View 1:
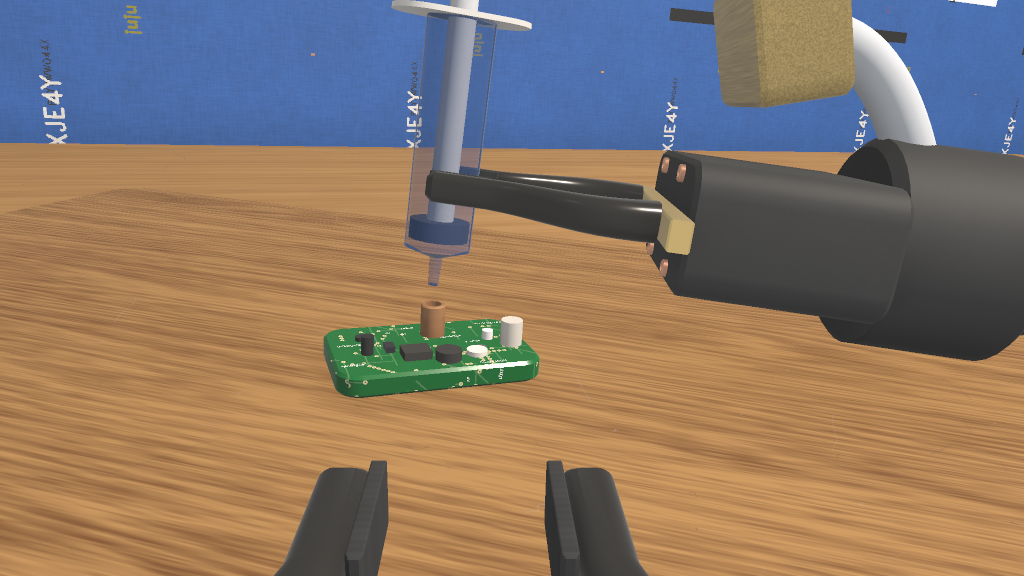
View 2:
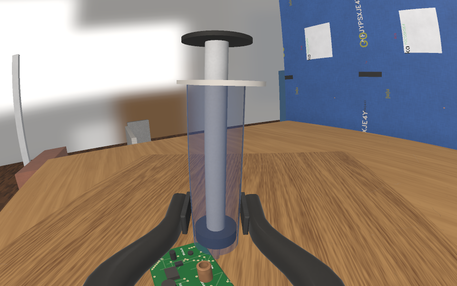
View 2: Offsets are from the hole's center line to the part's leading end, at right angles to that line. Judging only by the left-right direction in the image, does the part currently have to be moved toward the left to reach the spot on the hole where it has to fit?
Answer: Yes

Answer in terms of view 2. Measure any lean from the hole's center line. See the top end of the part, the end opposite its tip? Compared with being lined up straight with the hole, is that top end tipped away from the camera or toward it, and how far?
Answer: Toward the camera, 4.1 degrees.

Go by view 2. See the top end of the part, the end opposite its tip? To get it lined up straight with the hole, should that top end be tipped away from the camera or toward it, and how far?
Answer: Away from the camera, 4.1 degrees.

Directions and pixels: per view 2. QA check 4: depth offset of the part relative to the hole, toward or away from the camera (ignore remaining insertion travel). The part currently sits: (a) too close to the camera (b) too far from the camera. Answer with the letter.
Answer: b

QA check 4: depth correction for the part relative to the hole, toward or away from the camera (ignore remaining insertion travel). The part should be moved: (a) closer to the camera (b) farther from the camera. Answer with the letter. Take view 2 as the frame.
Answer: a

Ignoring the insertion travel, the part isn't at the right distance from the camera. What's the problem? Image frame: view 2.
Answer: It's too far from the camera.

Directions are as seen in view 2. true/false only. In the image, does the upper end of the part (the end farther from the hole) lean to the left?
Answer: false

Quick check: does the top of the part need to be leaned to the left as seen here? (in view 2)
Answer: Yes.

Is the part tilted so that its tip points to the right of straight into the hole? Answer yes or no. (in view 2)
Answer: no
